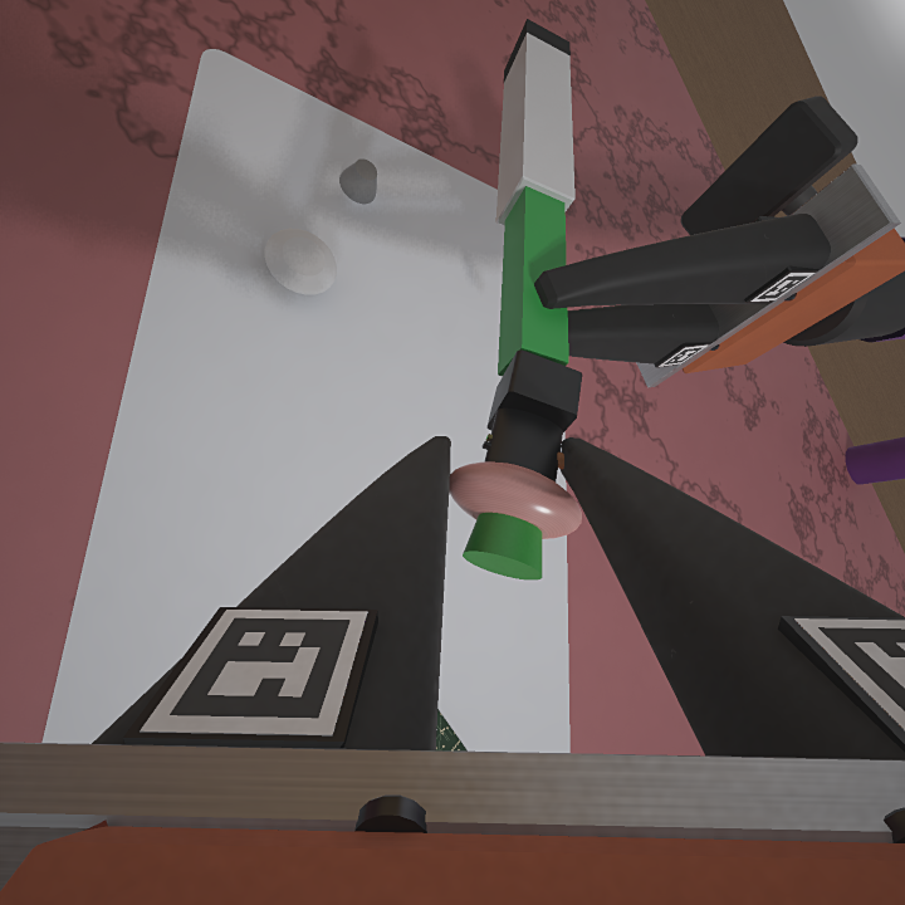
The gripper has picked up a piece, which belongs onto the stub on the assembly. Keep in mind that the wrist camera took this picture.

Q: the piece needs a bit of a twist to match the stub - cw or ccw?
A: cw
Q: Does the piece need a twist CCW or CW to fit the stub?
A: It needs an 8° twist CW.
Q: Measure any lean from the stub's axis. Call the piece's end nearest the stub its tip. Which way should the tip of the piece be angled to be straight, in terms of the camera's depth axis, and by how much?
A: Toward the camera, 8°
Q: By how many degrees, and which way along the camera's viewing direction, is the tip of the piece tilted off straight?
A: 8° away from the camera
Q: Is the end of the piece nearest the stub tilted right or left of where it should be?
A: right
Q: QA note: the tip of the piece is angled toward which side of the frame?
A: Right
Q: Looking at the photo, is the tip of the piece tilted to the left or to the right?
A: To the right.
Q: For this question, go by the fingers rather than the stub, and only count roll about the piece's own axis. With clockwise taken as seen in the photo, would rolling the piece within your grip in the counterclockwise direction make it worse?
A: No
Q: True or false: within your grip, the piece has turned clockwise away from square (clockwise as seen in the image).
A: True
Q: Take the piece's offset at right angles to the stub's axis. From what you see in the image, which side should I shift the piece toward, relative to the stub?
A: The left
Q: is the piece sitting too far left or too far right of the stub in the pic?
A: too far right
